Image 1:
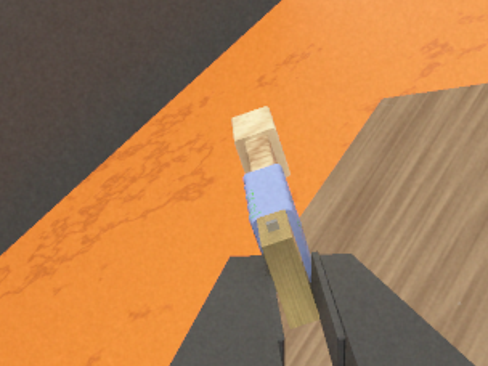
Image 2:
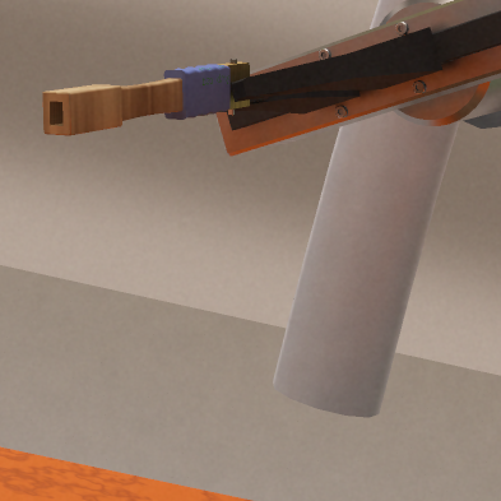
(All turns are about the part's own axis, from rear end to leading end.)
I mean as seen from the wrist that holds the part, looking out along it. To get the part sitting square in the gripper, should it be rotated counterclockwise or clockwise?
Clockwise

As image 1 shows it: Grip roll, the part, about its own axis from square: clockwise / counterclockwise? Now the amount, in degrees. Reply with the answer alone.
18.3° counterclockwise

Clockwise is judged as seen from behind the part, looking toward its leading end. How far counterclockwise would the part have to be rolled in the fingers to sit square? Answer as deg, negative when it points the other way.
-18.3
